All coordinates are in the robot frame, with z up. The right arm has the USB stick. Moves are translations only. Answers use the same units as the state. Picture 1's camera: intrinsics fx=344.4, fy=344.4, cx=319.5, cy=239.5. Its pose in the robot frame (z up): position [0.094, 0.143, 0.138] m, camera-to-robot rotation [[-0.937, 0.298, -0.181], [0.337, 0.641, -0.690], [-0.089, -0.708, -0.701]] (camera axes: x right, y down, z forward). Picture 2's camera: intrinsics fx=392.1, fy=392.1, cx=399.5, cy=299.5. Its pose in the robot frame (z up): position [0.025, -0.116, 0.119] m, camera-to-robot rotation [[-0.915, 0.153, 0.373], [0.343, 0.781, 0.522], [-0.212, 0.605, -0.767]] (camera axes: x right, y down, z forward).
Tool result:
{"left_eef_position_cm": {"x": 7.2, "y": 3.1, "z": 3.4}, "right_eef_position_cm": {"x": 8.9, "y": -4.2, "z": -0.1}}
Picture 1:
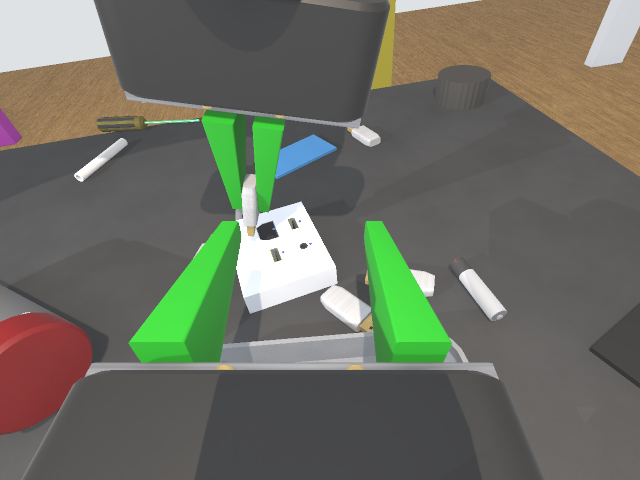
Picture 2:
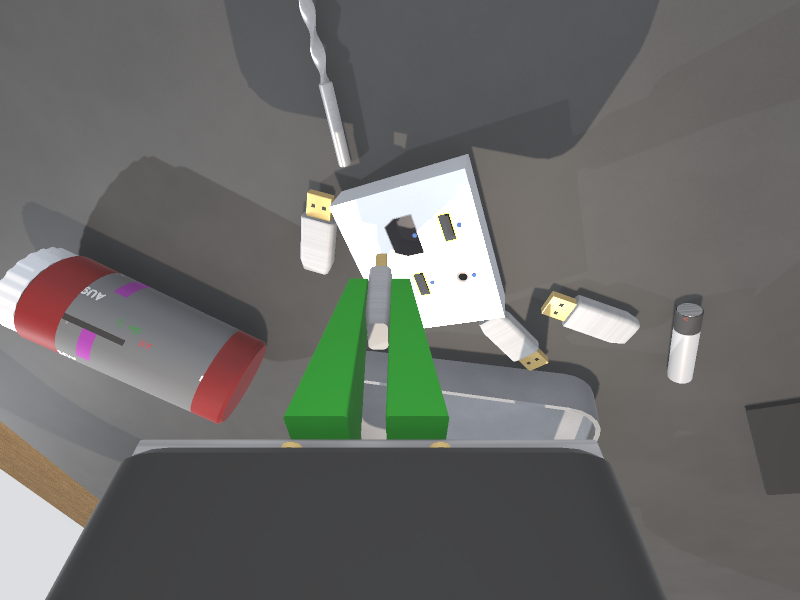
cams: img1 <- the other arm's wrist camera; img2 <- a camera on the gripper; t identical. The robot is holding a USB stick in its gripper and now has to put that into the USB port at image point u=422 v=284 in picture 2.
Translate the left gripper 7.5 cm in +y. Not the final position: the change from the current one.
{"x": 0.0, "y": 7.5, "z": 0.0}
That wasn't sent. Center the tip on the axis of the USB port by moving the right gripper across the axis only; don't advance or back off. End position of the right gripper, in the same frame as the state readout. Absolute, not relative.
{"x": 7.9, "y": -2.2, "z": -0.1}
